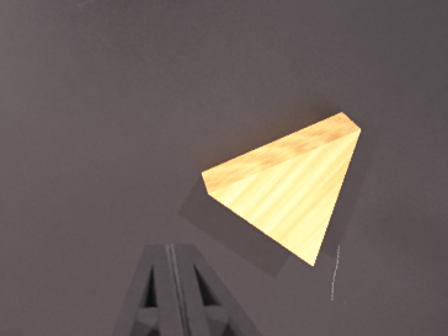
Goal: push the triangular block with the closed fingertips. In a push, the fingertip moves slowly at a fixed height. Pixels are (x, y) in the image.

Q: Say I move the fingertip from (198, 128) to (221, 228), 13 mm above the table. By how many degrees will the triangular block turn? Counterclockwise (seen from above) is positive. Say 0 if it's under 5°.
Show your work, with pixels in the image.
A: In the image, it goes mostly down.
The center of mass is at (286, 187). Projected to the push's height, it's at (290, 192).
The push's line passes left of the center of mass.
Pushing down, left of the center of mass, turns it counterclockwise.
Answer: 40
